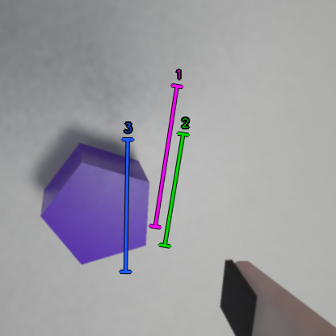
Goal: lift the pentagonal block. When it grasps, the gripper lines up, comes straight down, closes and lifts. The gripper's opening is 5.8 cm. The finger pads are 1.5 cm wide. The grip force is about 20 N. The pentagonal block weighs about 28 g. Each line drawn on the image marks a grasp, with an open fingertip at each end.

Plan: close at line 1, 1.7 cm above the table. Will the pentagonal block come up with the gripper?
No
